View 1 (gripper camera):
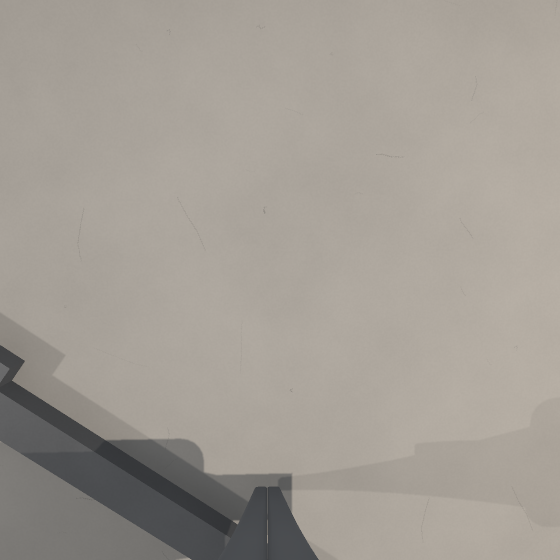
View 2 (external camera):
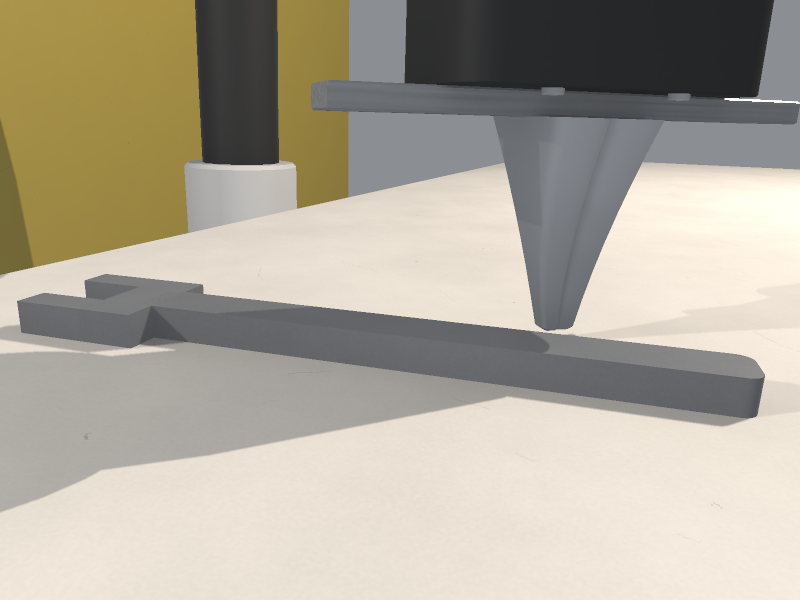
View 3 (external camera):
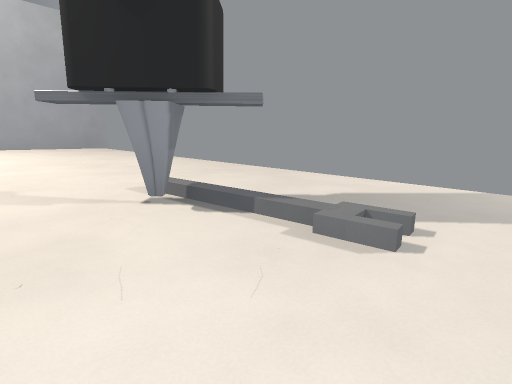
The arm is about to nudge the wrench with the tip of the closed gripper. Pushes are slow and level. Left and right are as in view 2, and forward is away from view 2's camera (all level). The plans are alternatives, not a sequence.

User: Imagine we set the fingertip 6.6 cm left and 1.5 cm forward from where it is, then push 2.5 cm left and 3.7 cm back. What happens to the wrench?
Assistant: It slides, and turns counterclockwise by about 20° (seen from above).

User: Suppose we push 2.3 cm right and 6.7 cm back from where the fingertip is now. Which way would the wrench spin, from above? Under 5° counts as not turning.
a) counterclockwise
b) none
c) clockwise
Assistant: c

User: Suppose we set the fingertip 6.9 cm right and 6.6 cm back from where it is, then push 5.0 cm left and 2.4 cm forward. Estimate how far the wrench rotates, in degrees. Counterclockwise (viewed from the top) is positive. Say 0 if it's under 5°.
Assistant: 0

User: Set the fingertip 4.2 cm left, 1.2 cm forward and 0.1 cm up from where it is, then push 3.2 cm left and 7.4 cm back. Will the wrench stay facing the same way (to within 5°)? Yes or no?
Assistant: No

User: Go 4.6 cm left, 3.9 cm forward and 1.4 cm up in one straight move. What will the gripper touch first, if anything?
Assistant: Nothing

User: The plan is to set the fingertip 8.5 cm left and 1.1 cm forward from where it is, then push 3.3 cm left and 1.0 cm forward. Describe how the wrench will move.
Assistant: It slides along with almost no turn.

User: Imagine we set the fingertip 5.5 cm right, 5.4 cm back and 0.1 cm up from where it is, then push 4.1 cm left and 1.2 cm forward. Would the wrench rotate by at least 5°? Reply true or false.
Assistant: false

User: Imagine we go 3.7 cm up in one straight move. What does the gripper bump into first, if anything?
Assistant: Nothing

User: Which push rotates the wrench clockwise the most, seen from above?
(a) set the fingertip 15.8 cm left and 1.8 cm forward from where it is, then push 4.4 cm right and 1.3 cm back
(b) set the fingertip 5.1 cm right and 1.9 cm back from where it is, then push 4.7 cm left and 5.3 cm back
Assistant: (b)

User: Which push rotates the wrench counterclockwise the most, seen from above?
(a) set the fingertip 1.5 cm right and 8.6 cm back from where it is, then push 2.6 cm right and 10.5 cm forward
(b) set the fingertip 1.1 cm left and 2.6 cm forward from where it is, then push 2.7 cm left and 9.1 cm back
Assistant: (a)

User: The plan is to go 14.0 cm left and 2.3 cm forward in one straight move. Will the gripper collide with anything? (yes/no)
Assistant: yes

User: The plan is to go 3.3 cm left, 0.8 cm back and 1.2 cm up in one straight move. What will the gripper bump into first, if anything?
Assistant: Nothing

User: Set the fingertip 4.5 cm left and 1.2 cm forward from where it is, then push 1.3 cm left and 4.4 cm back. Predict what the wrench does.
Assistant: It slides, and turns clockwise by about 20° (seen from above).

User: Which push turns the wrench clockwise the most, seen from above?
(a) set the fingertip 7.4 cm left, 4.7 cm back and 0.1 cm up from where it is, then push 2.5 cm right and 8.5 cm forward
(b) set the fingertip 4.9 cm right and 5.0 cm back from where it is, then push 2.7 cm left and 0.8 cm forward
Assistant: (a)

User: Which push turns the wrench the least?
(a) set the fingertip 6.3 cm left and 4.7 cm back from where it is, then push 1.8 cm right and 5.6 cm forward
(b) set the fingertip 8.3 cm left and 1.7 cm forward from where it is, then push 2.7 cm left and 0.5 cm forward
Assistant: (b)
